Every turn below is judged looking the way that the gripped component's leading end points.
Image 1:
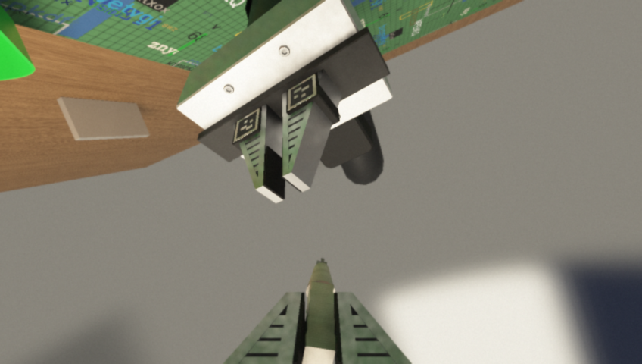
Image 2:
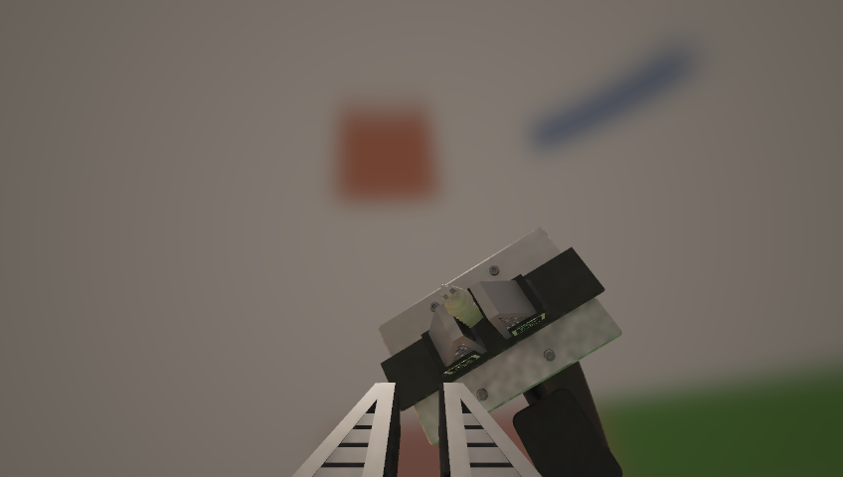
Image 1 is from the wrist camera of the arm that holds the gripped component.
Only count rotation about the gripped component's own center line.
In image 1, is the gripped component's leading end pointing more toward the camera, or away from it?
away

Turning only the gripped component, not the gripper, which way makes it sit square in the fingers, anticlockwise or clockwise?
anticlockwise
